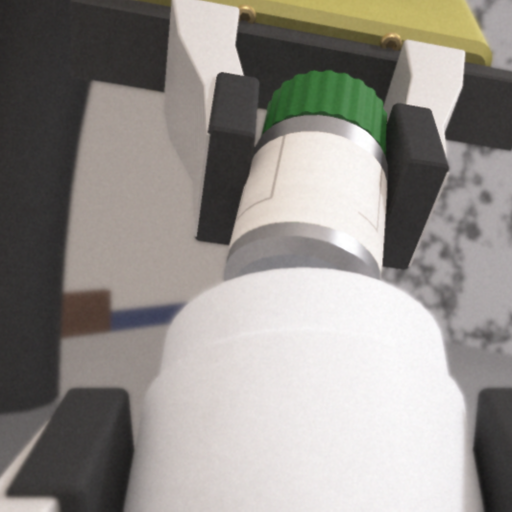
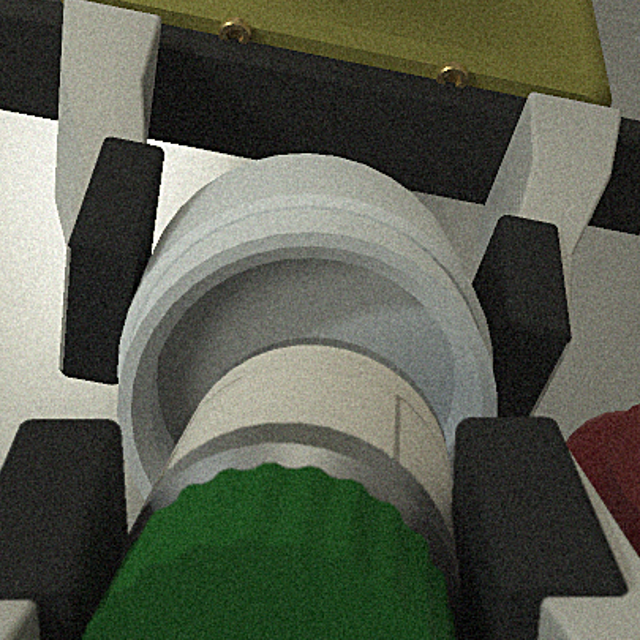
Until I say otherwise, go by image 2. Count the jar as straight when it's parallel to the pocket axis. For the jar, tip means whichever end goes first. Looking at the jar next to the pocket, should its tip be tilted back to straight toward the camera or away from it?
Its tip should be tilted back toward the camera.
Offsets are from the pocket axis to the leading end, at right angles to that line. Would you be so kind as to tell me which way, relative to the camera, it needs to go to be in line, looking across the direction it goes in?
Away from the camera
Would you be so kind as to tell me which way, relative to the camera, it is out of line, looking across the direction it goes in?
Toward the camera
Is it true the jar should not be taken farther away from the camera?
No
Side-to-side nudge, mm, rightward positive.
-0.9 mm
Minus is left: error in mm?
0.9 mm
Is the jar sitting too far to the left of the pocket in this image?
No
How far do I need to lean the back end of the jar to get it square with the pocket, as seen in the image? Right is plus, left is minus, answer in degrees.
6°
